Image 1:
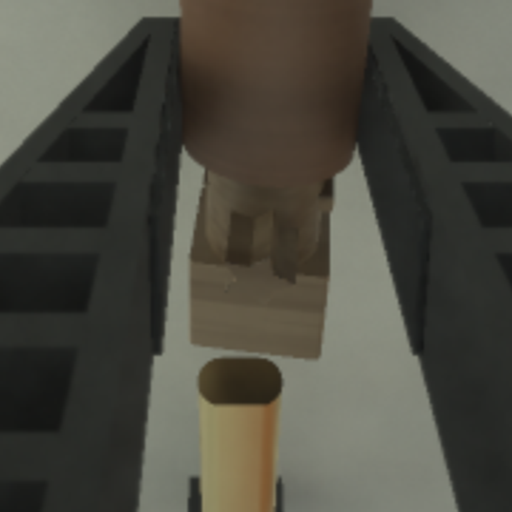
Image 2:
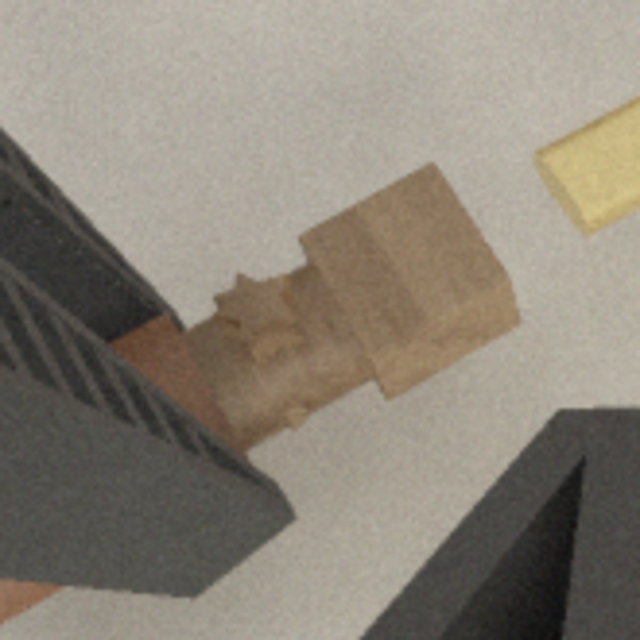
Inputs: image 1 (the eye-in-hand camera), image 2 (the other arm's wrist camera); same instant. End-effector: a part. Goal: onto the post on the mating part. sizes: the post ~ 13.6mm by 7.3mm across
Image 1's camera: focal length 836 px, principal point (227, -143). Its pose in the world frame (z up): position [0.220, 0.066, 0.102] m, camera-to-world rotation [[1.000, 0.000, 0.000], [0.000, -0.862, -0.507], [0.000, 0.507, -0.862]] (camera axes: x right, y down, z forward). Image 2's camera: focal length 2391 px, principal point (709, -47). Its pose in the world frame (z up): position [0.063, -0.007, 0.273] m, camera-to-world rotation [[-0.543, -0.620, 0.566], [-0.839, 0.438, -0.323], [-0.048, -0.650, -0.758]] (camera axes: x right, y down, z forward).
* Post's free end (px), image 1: (240, 381)
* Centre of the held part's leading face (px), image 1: (257, 311)
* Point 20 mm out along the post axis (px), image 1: (241, 307)
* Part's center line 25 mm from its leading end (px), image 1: (264, 200)
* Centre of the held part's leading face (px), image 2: (478, 242)
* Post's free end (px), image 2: (560, 194)
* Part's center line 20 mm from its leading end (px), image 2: (335, 323)
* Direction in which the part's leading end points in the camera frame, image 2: [0.84, -0.46, 0.27]
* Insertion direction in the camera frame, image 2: [0.84, -0.44, 0.32]
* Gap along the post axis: 10.8 mm
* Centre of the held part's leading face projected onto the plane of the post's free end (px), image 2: (552, 201)
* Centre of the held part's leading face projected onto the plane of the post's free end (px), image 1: (256, 350)
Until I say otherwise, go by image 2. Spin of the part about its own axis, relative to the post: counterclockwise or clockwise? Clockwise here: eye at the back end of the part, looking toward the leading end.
Clockwise
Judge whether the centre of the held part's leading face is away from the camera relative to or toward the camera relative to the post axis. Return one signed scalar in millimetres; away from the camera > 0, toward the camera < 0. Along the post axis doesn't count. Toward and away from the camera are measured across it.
5.6
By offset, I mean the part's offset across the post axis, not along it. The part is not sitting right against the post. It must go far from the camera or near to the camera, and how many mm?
Near to the camera, by 5.6 mm.
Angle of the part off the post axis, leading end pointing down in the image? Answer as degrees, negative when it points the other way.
-0.9
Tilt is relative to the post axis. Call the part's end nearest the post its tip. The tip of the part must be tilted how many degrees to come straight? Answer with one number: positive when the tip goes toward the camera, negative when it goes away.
-3.4°
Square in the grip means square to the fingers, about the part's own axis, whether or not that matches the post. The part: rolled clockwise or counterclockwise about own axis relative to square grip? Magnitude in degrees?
6.4° clockwise
